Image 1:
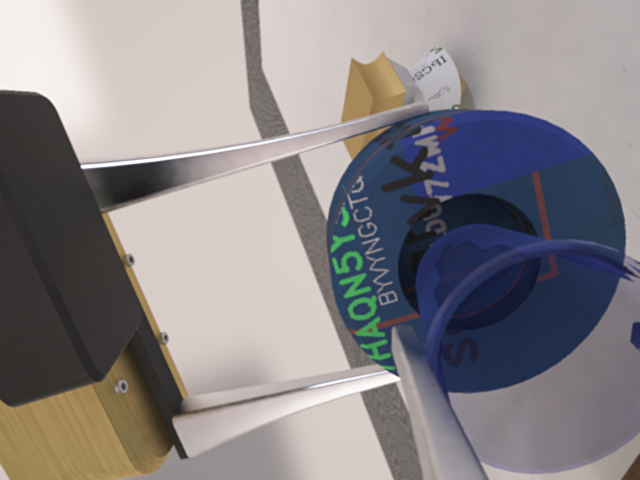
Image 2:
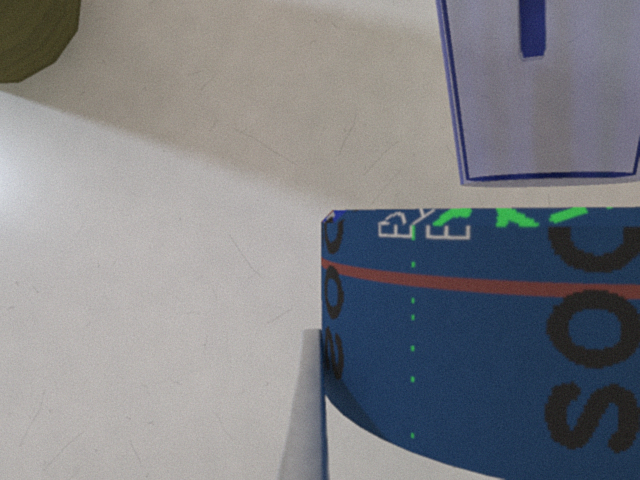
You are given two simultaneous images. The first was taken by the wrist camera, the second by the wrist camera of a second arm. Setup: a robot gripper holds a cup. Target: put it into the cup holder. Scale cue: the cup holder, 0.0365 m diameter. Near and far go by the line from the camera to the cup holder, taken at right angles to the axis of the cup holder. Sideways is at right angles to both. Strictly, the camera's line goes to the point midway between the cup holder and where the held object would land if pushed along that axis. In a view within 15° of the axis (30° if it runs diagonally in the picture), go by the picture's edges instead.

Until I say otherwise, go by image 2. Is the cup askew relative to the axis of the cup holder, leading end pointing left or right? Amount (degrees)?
0°
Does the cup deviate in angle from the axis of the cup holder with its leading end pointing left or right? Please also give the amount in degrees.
0°
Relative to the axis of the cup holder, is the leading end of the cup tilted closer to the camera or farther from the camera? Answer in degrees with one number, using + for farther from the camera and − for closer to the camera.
0
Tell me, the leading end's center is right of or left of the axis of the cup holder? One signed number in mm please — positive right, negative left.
2.7
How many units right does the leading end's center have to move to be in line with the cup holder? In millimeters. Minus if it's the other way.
-2.7
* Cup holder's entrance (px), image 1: (469, 264)
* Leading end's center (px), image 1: (474, 281)
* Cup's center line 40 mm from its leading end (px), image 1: (550, 364)
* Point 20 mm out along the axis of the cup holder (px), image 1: (498, 294)
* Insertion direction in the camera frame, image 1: [-0.02, -0.27, 0.96]
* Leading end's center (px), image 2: (545, 183)
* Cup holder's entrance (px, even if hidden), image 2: (528, 208)
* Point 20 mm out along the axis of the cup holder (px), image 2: (530, 95)
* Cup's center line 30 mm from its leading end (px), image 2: (548, 8)
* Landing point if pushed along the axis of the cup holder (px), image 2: (545, 208)
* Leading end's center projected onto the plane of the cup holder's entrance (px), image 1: (468, 274)
